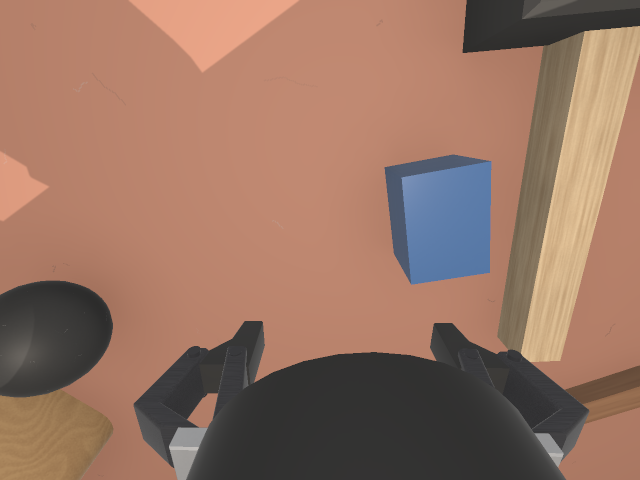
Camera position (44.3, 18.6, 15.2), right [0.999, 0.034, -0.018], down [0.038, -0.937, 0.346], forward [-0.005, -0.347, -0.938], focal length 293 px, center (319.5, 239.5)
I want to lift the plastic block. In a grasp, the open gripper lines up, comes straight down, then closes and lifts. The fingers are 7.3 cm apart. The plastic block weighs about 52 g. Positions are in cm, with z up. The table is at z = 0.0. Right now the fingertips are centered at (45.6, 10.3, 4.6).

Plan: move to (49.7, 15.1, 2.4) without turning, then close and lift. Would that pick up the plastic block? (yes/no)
yes
